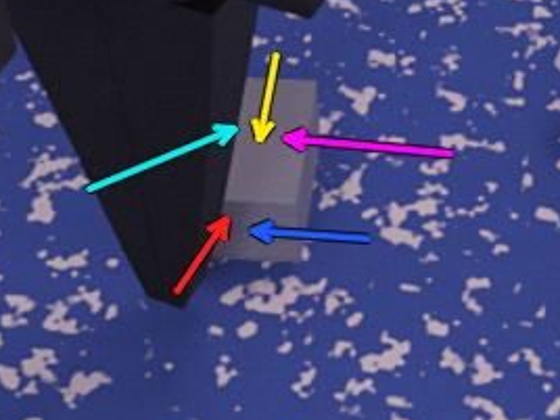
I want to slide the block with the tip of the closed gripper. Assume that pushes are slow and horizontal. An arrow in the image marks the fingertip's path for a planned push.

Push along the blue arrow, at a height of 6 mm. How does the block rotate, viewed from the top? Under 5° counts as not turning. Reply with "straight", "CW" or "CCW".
CW
